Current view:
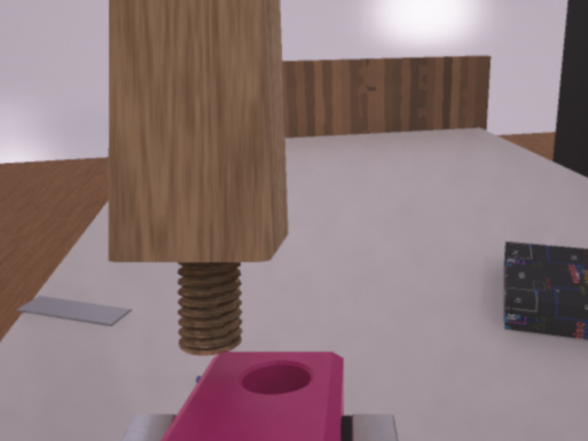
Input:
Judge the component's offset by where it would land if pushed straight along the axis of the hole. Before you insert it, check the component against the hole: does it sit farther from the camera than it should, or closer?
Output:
Farther
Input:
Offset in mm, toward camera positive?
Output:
-5.4 mm
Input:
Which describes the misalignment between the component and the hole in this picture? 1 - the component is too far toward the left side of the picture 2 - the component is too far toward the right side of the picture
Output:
1
